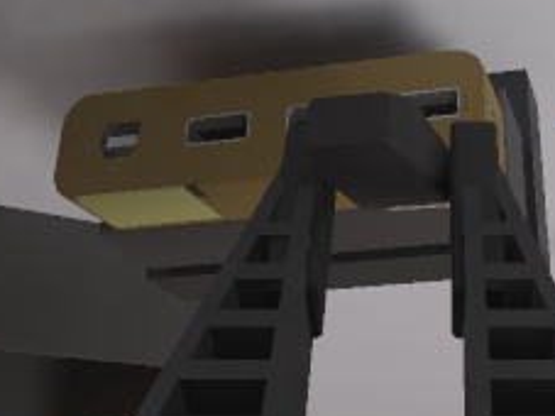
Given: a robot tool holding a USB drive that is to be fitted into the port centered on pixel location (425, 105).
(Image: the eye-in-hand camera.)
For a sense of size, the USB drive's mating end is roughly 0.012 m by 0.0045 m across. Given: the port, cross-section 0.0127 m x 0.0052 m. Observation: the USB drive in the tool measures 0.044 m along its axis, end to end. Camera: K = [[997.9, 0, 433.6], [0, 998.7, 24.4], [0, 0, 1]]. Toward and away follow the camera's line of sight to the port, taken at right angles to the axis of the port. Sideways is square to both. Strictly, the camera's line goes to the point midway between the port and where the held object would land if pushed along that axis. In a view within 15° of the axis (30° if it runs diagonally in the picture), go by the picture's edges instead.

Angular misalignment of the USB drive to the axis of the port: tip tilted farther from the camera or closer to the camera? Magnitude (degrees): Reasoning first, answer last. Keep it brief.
If it were straight, the USB drive would be seen about 23° from end-on
It's seen about 19° from end-on
Its back end leans 23 - 19 = 4° closer to the camera, so its tip points farther from the camera
So: farther, 4 degrees

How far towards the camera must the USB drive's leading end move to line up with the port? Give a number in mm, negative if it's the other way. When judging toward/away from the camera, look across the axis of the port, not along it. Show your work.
Tip at (421, 195), port at (425, 105)
Gap along the axis ≈ 8.4 mm
Pushed straight in, it lands at (432, 211)
Its miss has a component of 93.4 px closer to the camera
Scale that way ≈ 4.85 px/mm
Offset = 93.4 / 4.85 = 19.3 mm
So: -19.3

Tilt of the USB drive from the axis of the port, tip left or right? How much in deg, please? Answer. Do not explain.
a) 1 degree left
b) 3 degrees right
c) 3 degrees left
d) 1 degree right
b

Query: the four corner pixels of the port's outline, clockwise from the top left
(393, 96), (457, 89), (458, 114), (393, 121)

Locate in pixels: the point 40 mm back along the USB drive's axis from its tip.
(356, 127)

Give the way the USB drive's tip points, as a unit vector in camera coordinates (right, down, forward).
[0.22, 0.39, 0.89]

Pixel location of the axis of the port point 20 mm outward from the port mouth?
(399, 59)

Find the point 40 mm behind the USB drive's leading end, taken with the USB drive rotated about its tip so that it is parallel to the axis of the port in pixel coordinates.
(357, 102)
